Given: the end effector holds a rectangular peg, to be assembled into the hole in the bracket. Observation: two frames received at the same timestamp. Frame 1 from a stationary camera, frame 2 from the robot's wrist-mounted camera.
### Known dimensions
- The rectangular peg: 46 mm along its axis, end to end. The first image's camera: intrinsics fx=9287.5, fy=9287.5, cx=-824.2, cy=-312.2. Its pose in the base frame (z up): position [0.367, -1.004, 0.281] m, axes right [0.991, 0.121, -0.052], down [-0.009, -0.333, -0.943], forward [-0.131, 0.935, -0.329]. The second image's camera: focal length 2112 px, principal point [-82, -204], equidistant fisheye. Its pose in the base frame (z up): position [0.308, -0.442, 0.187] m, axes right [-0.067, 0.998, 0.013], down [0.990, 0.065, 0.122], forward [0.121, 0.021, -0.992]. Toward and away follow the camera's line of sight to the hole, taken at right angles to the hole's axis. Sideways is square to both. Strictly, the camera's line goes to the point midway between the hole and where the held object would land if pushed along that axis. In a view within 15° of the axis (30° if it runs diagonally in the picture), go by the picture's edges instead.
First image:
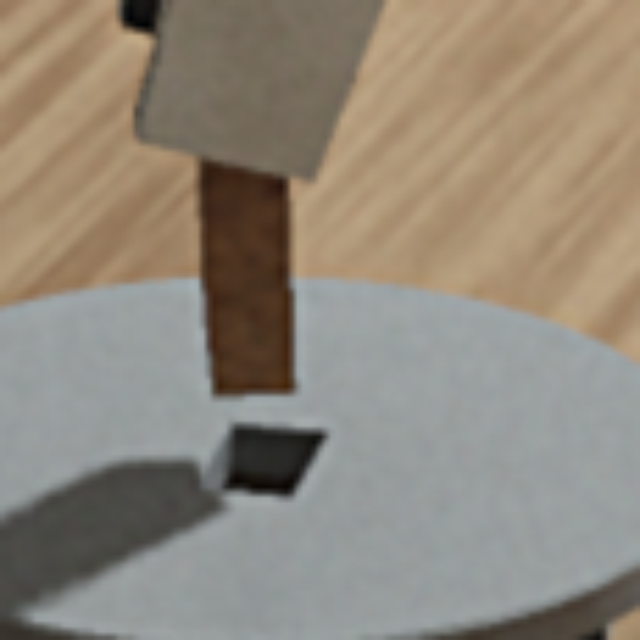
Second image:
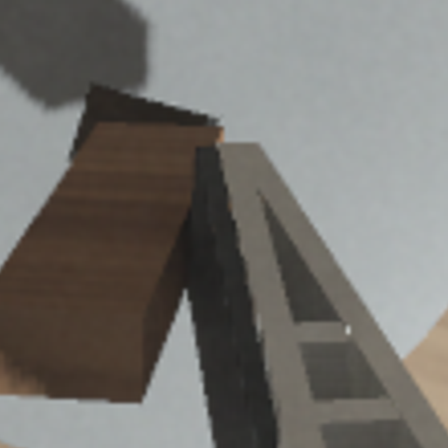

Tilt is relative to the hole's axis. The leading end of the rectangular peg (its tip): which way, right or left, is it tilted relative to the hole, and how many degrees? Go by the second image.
Right, 13°

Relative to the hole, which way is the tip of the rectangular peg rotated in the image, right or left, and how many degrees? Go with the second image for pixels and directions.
Right, 13 degrees

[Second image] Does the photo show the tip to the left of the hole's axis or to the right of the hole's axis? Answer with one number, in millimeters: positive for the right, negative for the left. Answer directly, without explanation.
0.6

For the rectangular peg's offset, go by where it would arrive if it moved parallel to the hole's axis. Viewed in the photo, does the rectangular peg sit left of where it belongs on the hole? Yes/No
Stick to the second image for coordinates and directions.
No

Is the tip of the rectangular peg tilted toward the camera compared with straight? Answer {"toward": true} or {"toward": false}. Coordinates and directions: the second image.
{"toward": false}

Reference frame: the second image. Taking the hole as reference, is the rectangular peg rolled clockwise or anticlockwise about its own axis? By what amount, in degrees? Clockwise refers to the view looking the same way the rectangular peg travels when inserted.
anticlockwise, 17 degrees

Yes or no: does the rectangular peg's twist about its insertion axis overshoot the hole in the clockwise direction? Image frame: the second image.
No
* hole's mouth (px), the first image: [260, 459]
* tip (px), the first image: [249, 350]
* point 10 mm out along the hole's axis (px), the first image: [258, 325]
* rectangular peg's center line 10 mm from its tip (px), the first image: [245, 233]
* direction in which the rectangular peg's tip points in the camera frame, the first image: [0.09, 0.83, 0.55]
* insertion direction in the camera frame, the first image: [0.05, 0.94, 0.33]
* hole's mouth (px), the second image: [143, 139]
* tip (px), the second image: [160, 159]
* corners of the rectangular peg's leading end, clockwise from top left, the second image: [98, 122], [223, 126], [221, 196], [97, 190]
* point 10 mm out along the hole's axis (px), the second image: [157, 174]
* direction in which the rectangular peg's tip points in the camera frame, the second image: [0.24, -0.09, 0.97]
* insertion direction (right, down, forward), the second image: [-0.01, -0.12, 0.99]
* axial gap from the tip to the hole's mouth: 8.0 mm
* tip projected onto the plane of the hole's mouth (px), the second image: [148, 131]
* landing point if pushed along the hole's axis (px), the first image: [250, 457]
